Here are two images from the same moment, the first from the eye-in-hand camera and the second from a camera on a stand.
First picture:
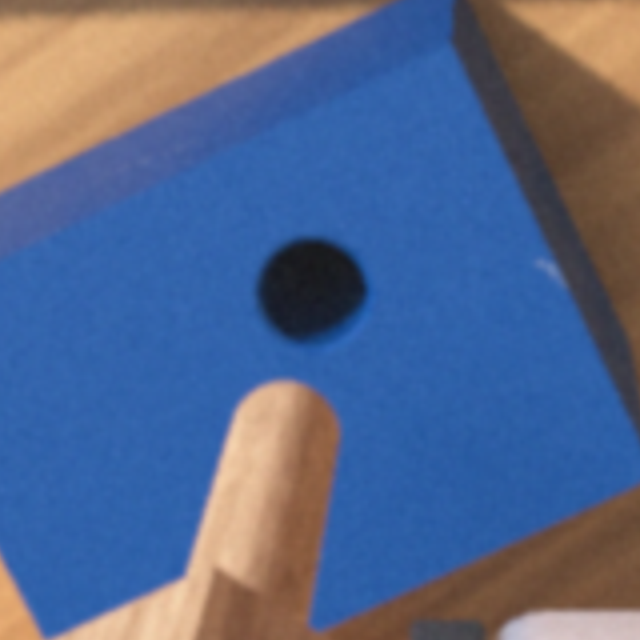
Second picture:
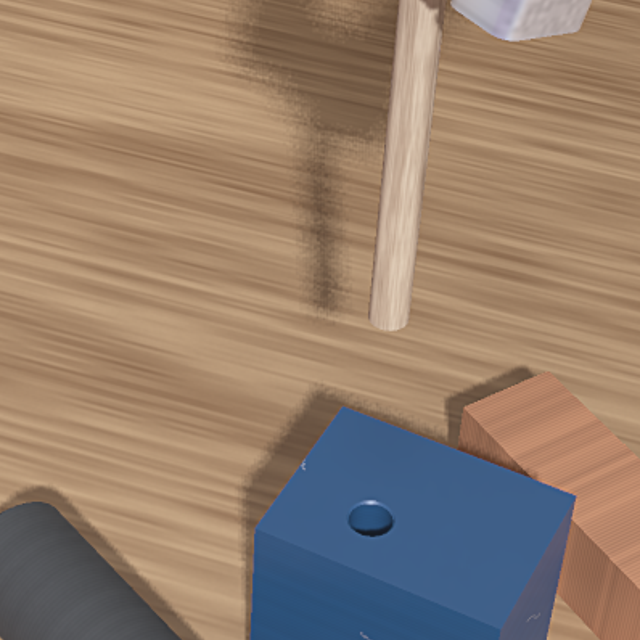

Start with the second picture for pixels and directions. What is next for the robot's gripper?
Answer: It's lined up and straight, so slide it straight in.
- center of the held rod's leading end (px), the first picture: (286, 434)
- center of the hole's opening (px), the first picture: (314, 294)
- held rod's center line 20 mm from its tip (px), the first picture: (256, 559)
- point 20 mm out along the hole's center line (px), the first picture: (294, 377)
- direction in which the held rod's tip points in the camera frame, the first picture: [0.00, -0.29, 0.96]
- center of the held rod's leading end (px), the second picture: (388, 317)
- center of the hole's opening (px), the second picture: (371, 518)
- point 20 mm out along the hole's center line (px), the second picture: (383, 399)
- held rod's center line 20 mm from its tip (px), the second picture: (404, 170)
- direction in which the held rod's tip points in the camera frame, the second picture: [-0.04, 0.72, 0.69]
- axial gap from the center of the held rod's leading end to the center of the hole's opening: 32.4 mm
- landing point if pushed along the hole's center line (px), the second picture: (368, 518)
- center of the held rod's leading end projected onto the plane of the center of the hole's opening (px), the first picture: (319, 290)
